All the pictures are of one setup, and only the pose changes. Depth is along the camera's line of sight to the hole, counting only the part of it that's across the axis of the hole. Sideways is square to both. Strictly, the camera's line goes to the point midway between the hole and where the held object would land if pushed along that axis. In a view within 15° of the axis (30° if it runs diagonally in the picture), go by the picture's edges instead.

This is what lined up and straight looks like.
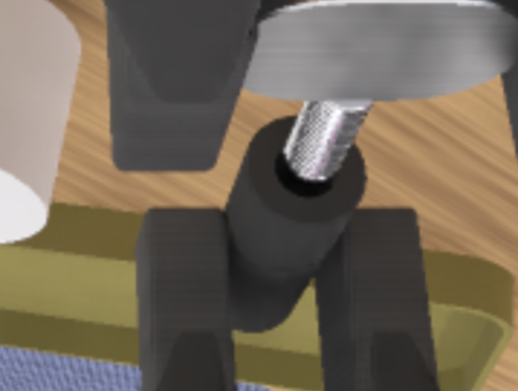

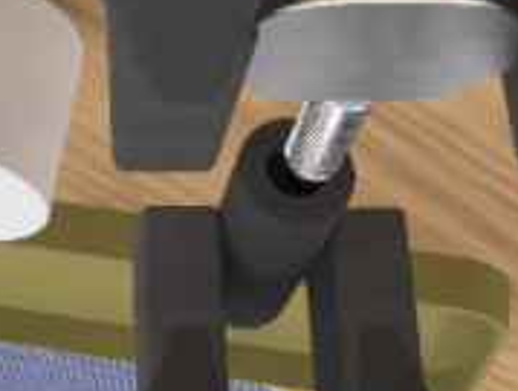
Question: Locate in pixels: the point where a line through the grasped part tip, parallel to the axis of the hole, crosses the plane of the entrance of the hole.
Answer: (297, 185)

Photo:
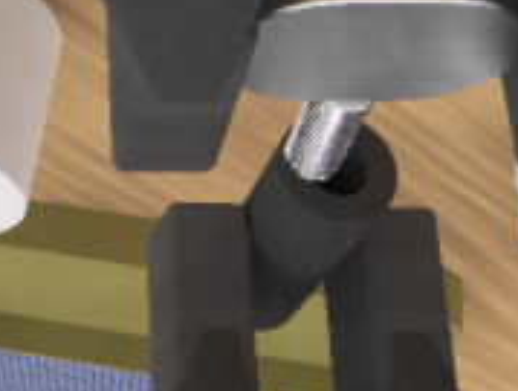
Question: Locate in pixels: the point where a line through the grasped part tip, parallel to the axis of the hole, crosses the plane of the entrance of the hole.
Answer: (305, 165)

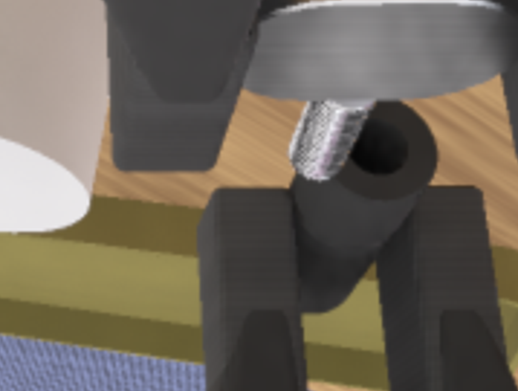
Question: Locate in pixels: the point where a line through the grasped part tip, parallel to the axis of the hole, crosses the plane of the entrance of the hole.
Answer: (310, 166)

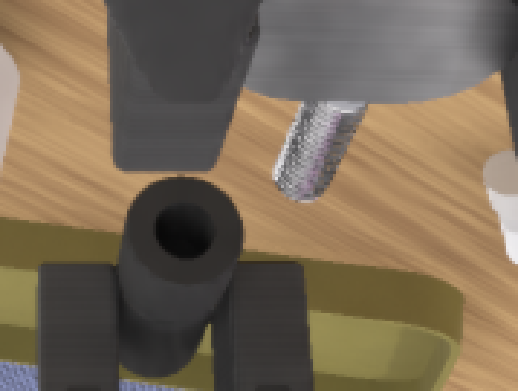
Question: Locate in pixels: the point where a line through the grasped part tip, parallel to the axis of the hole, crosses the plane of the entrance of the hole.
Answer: (283, 212)
